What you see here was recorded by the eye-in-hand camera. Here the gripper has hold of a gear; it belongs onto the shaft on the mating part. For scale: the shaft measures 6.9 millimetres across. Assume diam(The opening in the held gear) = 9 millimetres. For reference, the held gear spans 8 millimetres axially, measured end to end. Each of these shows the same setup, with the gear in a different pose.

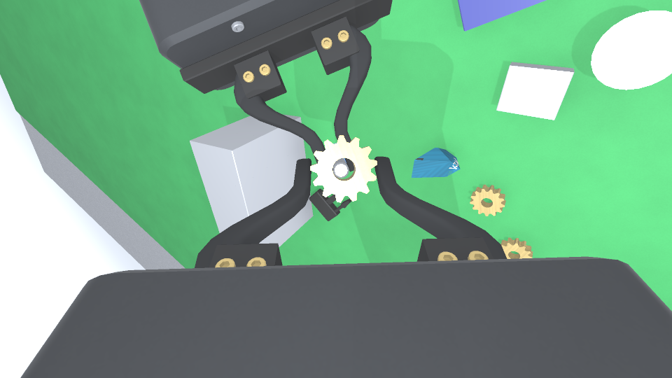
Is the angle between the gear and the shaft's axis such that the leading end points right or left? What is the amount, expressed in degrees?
0°
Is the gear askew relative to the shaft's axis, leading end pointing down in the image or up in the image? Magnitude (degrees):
3° down
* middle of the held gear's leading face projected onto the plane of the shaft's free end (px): (342, 167)
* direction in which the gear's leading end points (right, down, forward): [-0.01, -0.13, 0.99]

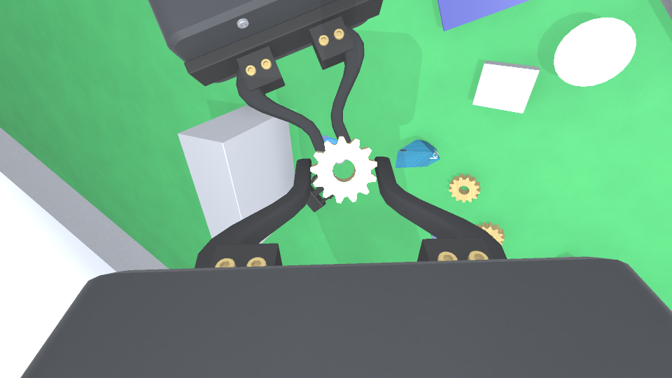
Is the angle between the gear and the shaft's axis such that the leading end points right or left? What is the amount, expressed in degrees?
4° right
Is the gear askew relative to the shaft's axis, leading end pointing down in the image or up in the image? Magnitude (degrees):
0°
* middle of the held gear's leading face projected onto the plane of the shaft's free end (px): (339, 163)
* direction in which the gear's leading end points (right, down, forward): [-0.02, -0.20, 0.98]

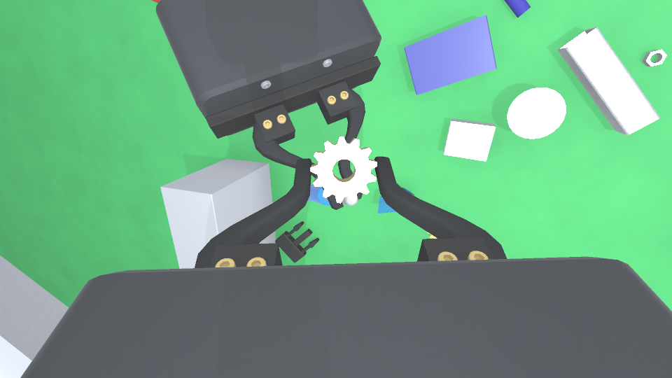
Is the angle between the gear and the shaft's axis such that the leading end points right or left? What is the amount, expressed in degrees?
12° right
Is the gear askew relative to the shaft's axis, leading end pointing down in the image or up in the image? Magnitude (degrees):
10° up
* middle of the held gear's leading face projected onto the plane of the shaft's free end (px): (328, 171)
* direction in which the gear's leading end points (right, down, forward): [-0.02, -0.20, 0.98]
